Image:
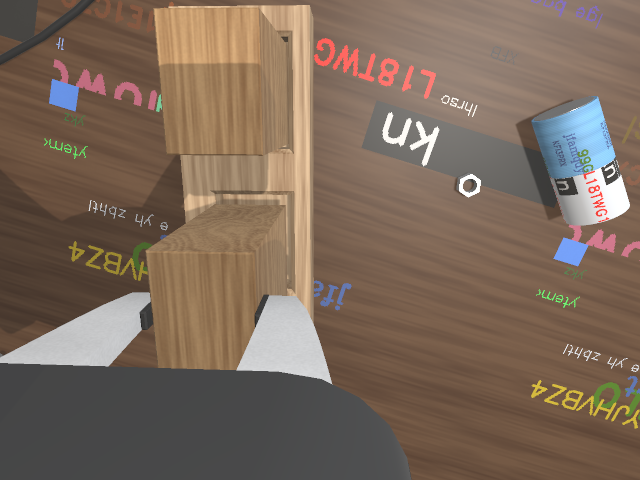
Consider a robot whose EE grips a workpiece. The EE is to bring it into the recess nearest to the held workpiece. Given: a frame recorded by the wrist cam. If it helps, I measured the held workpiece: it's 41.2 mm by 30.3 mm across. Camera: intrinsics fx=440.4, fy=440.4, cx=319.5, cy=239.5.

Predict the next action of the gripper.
It's lined up and straight, so guide it straight in.
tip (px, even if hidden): [252, 251]
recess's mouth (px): [253, 243]
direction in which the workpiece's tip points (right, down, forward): [0.05, -0.27, 0.96]
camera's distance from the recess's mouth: 20.2 cm
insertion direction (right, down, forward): [0.05, -0.27, 0.96]
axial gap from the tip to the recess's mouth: 8.0 mm
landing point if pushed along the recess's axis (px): [255, 245]
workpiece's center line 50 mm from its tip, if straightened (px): [221, 295]
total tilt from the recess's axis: 0.0°
